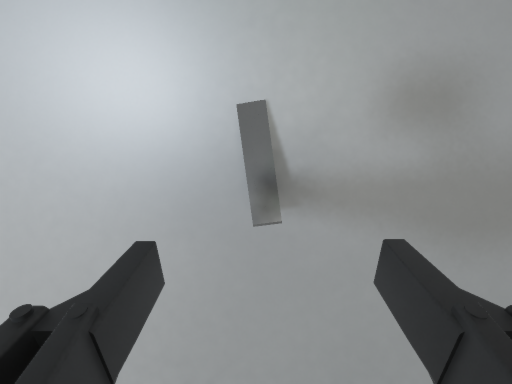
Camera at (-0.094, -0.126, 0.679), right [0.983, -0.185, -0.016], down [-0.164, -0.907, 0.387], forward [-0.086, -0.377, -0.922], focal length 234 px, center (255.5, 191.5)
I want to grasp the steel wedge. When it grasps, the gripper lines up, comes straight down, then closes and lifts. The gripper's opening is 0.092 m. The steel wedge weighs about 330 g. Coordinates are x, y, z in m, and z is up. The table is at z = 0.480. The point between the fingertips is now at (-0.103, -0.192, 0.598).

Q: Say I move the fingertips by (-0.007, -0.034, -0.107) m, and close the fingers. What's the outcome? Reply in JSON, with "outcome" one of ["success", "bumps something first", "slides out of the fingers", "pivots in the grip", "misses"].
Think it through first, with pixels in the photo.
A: Open fingertips: (211, 216) and (314, 215)
Their height above the table: 0.012 m
Way in: clear.
The fingers overlap it by 0.025 m from their tips.
Width at the pads: 0.023 m
Once gripped, the pads press on it head-on.
Weight: about 330 g
Center of mass: (261, 176), 0.031 m horizontally from the middle of where it's gripped
The pads can hold that.
Answer: {"outcome": "success"}
